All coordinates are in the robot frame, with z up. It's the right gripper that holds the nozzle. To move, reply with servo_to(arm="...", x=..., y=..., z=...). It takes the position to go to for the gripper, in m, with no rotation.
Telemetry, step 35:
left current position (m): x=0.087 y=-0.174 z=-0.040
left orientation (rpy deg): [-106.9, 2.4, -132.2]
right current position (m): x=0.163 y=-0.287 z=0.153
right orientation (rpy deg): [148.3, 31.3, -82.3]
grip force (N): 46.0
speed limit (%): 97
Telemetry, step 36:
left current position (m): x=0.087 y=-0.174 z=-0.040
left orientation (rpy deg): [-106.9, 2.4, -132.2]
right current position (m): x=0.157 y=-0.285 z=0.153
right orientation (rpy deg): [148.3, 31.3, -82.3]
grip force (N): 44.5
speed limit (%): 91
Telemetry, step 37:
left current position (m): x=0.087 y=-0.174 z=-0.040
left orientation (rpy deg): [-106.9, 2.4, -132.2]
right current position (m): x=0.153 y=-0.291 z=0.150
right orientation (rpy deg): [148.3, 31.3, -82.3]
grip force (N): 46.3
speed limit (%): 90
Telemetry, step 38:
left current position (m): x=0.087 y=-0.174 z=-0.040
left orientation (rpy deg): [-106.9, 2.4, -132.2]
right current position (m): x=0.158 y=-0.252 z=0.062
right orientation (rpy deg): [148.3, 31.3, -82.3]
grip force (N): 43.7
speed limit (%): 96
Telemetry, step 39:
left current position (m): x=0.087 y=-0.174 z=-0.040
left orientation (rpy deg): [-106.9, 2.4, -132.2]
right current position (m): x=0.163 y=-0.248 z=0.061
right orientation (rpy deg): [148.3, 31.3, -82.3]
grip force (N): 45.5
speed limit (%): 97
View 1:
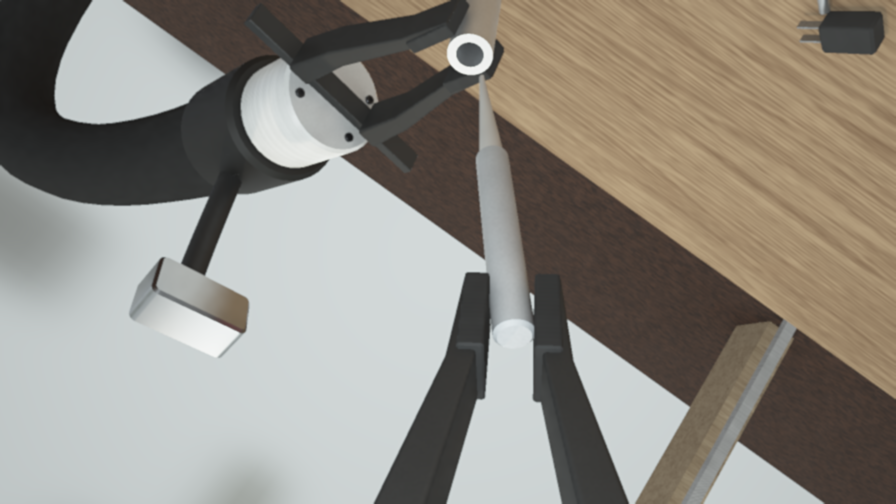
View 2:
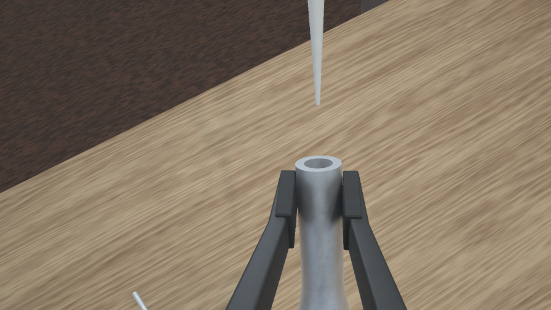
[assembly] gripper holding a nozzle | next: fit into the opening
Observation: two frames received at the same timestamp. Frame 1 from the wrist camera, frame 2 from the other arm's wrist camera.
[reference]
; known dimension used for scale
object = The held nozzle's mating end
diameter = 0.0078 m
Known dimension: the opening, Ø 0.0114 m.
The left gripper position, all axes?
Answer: x=0.087 y=-0.174 z=-0.040
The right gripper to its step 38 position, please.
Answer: servo_to(arm="right", x=0.158, y=-0.252, z=0.062)
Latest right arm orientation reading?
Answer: [148.3, 31.3, -82.3]
